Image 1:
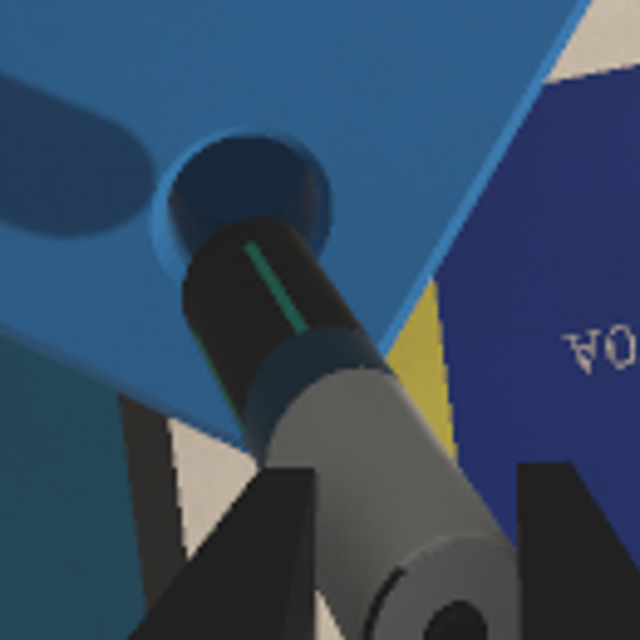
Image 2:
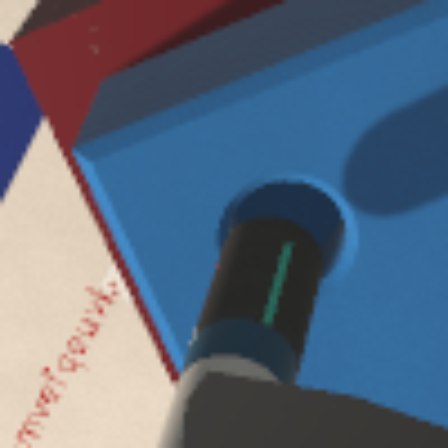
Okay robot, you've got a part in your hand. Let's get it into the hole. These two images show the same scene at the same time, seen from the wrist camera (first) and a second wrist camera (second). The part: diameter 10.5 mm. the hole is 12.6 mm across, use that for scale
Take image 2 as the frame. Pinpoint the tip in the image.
(273, 258)
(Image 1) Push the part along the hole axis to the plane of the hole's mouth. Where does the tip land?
(243, 235)
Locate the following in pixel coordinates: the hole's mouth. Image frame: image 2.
(287, 240)
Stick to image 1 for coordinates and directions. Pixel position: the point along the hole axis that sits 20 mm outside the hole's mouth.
(249, 341)
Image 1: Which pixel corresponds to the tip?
(246, 282)
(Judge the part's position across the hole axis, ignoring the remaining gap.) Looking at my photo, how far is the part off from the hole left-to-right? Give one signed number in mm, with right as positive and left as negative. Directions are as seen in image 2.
-1.4 mm
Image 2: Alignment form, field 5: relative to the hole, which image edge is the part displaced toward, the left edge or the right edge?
Left edge
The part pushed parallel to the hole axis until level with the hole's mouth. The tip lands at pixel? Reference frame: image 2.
(274, 232)
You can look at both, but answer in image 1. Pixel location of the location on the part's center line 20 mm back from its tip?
(322, 412)
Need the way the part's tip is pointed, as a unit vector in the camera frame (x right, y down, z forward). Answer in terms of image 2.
[0.22, -0.58, 0.79]
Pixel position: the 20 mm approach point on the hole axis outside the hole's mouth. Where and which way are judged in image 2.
(285, 312)
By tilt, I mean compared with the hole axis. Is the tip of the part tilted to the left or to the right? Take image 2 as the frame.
The tip is tilted to the right.
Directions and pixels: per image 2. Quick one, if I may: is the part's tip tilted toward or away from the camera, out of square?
Toward
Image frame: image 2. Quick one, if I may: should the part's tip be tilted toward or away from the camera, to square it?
Away
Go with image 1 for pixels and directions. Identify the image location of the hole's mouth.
(242, 215)
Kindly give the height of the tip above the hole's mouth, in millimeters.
7.9
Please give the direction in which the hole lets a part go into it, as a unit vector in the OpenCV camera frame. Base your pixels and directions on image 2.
[0.10, -0.41, 0.91]
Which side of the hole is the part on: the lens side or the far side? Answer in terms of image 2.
the lens side
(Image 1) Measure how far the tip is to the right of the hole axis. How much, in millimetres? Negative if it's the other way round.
0.0
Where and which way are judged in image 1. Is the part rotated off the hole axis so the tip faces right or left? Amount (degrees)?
13.6° left
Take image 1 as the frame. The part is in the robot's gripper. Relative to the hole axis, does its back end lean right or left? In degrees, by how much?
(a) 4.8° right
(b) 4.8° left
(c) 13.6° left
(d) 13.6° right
d
